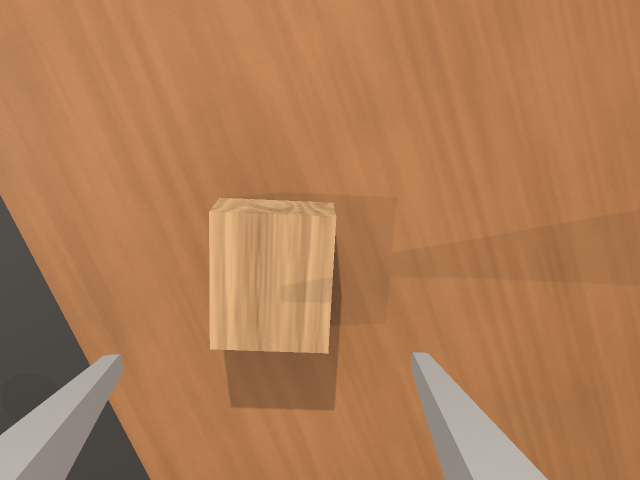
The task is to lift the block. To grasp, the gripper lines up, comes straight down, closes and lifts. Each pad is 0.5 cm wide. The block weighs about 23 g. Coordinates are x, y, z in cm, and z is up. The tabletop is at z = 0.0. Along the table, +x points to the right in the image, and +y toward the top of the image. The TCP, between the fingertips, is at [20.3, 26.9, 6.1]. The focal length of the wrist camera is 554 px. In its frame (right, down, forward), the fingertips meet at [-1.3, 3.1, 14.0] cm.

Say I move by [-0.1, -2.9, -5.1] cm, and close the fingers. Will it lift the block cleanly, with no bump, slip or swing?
No

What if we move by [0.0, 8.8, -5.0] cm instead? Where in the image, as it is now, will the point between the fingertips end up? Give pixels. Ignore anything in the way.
[271, 9]

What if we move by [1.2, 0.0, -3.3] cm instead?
[313, 309]
